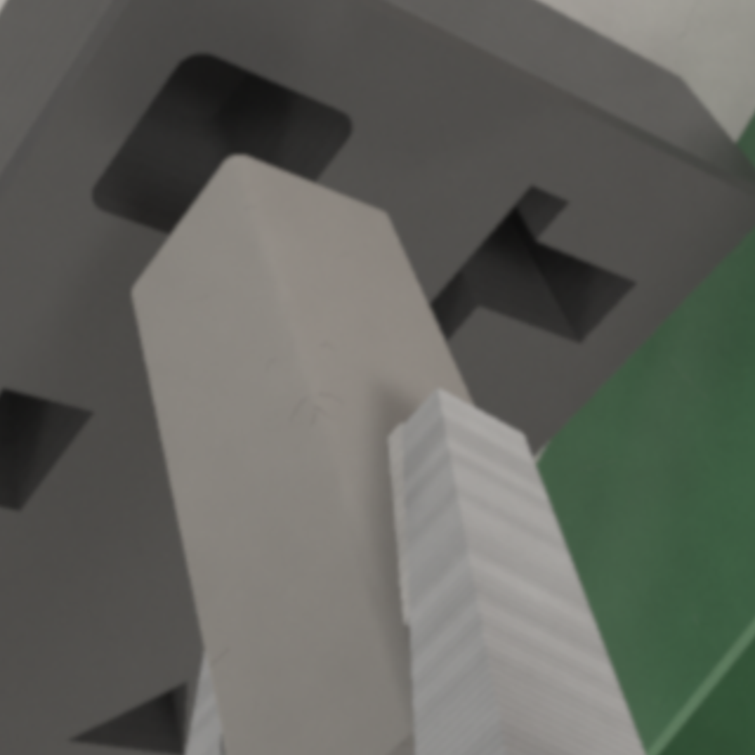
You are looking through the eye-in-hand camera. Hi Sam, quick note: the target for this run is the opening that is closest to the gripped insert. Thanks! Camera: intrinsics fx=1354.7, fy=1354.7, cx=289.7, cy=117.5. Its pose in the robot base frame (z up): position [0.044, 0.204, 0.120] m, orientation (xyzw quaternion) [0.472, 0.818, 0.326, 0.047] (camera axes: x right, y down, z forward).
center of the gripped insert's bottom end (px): [261, 255]
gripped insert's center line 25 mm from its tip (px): [321, 441]
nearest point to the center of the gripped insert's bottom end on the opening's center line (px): [253, 255]
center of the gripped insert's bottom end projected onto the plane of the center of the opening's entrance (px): [230, 162]

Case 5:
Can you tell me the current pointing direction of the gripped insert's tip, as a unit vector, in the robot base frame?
[0.00, 0.00, -1.00]

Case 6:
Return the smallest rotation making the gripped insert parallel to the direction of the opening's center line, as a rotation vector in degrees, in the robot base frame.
[0, 0, 0]
